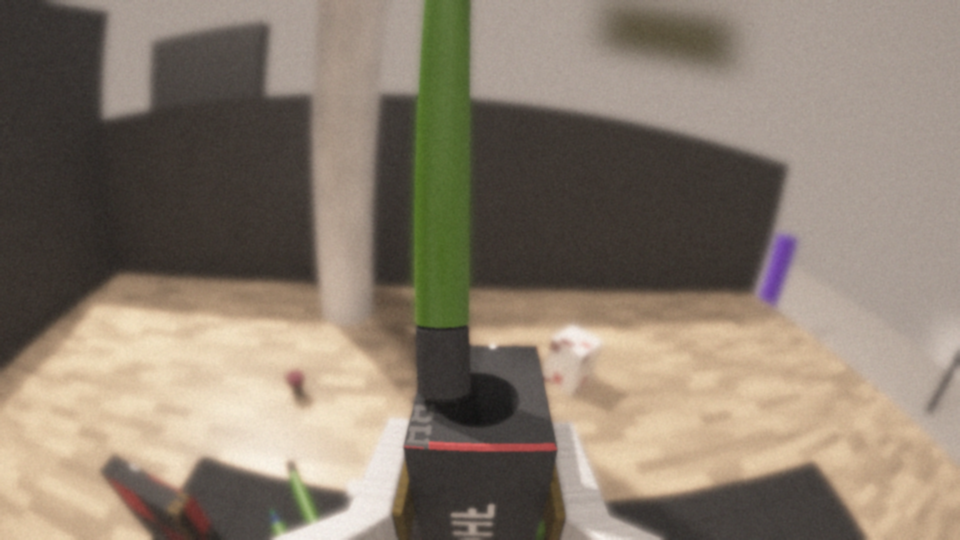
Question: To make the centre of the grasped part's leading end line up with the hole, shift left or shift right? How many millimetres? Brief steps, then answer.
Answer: Leading end at [443, 394], hole at [477, 397]
Gap along the axis ≈ 1.5 mm
Pushed straight in, it lands at [443, 400]
Its miss has a component of 33.4 px left
Scale that way ≈ 5.35 px/mm
Offset = 33.4 / 5.35 = 6.2 mm
Final answer: Right, 6.2 mm
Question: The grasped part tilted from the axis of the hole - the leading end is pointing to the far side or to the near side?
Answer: Near side
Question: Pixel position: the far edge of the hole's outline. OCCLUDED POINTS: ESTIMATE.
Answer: [475, 372]
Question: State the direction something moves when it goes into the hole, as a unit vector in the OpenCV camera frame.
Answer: [-0.01, 0.92, 0.38]
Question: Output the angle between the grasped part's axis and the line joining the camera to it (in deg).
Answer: 69 degrees
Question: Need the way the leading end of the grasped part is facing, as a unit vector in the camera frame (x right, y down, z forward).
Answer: [0.00, 1.00, 0.04]
